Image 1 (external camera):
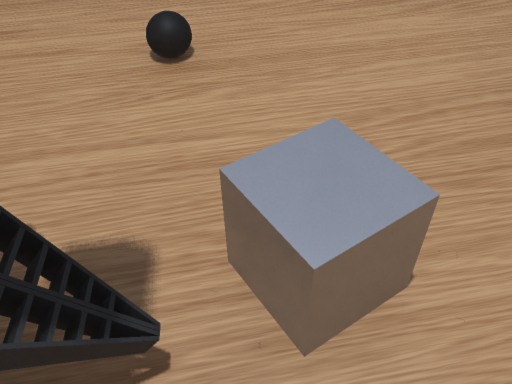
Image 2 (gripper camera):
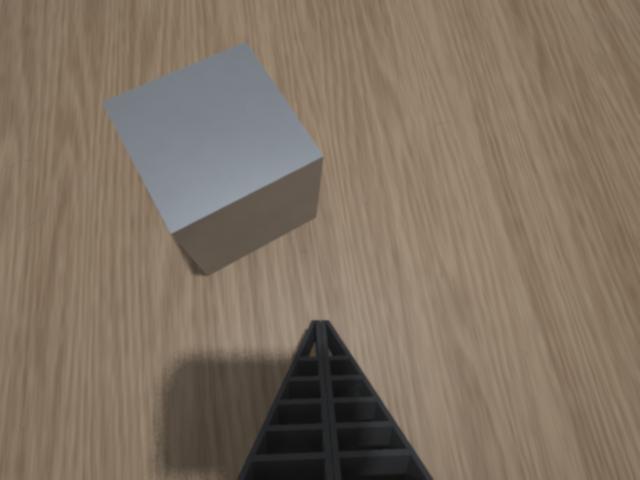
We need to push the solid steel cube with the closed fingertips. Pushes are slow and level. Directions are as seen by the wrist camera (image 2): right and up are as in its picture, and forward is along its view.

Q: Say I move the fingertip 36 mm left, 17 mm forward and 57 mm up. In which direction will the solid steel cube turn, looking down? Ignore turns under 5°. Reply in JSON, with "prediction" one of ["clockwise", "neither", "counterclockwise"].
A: {"prediction": "neither"}

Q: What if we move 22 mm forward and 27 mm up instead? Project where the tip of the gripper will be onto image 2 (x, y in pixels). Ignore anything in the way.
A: (319, 253)
